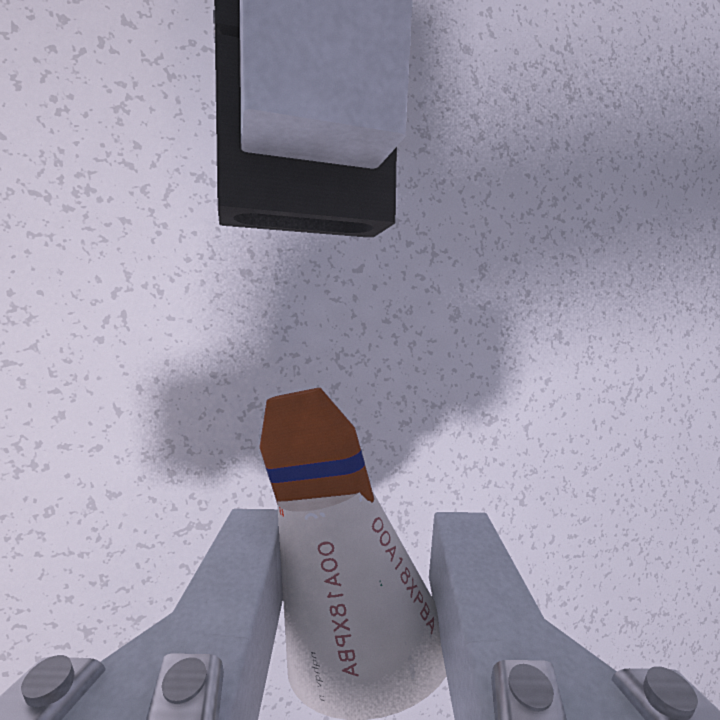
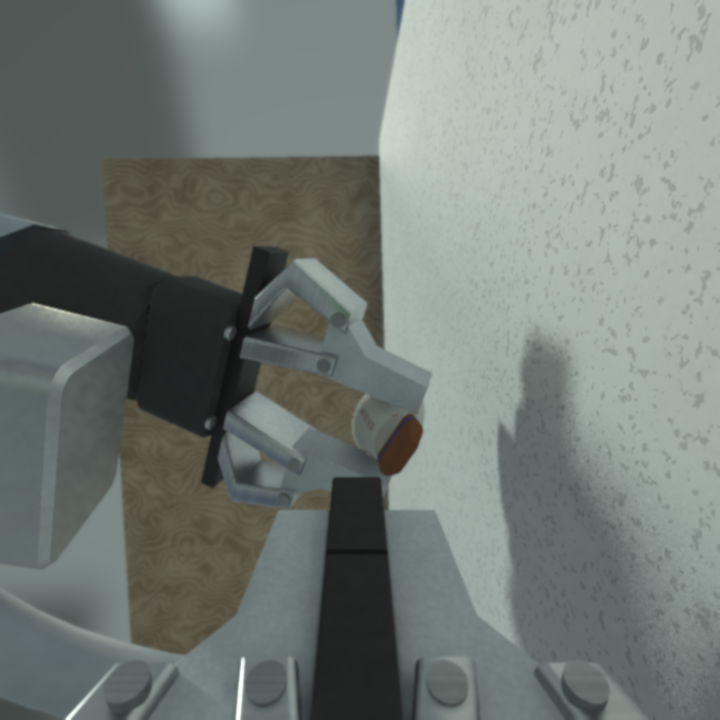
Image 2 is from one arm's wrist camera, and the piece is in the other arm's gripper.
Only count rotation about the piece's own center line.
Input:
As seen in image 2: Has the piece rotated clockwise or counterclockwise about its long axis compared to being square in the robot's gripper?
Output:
clockwise

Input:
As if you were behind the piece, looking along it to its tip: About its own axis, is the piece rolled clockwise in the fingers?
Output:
no

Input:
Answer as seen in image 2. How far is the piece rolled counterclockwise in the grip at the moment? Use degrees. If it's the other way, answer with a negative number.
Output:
-16
